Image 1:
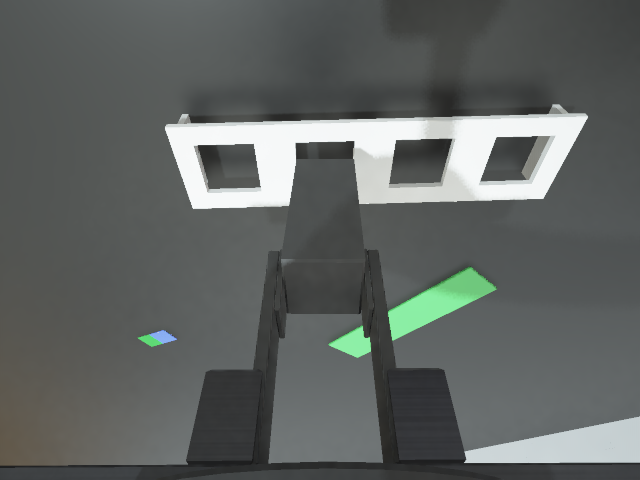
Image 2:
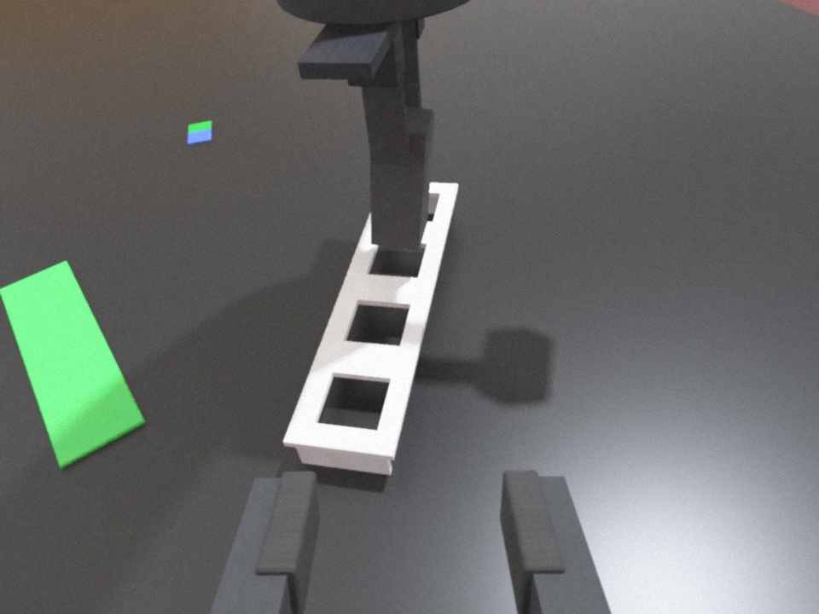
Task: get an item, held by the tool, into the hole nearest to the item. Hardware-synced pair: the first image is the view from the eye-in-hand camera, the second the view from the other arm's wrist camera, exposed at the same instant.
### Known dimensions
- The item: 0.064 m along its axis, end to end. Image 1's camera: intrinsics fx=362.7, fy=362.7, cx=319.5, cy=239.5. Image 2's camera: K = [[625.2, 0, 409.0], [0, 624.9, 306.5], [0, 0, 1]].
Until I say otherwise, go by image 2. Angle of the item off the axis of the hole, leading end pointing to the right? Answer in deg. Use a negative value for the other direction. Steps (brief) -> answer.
Leading end at [399, 234]
30 mm back along its center line: [401, 184]
If it were straight, that would be at [393, 185]
The difference has a component of 7.6 px to the right
At about 2.09 px/mm, that's 7.6 / 2.09 = 3.6 mm
Its tail end leans asin(3.6 / 30) = 7° that way, so its leading end points to the left
Answer: -7
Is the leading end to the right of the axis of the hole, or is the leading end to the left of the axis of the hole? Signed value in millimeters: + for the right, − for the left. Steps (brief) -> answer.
Leading end at [399, 234], hole at [397, 258]
Gap along the axis ≈ 16.4 mm
Pushed straight in, it lands at [402, 258]
Its miss has a component of 5.2 px to the right
Scale that way ≈ 1.88 px/mm
Offset = 5.2 / 1.88 = 2.8 mm
Answer: 2.8
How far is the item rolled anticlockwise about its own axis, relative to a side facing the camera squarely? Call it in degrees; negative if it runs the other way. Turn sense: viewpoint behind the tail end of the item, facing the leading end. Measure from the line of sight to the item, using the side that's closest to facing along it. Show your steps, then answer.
Across its leading end, its midline runs from [377, 231] to [421, 237]
Square to the camera, that would run from [377, 233] to [422, 235]
So it's rolled about 10° clockwise
Answer: -10
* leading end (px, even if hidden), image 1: [325, 183]
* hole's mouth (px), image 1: [325, 167]
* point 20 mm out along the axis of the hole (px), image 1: [326, 193]
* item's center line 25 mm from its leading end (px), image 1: [324, 215]
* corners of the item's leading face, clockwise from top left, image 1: [298, 159], [352, 159], [350, 204], [300, 204]
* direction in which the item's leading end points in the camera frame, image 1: [0.02, -0.63, 0.77]
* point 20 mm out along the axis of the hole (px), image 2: [393, 229]
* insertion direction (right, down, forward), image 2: [0.08, 0.69, 0.72]
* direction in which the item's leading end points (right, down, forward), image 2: [-0.04, 0.71, 0.70]
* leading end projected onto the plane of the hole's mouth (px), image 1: [324, 162]
